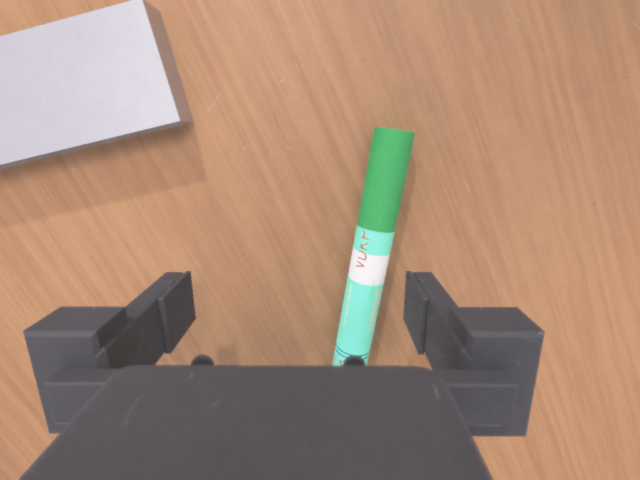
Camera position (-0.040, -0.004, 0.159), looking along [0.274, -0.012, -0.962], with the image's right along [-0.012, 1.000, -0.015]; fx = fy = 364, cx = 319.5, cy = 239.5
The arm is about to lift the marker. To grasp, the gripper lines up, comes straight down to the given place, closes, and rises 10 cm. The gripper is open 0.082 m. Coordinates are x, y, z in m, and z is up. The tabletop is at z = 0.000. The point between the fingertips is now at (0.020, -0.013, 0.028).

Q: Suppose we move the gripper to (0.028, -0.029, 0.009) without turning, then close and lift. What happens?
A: A finger hits the marker on the way in.
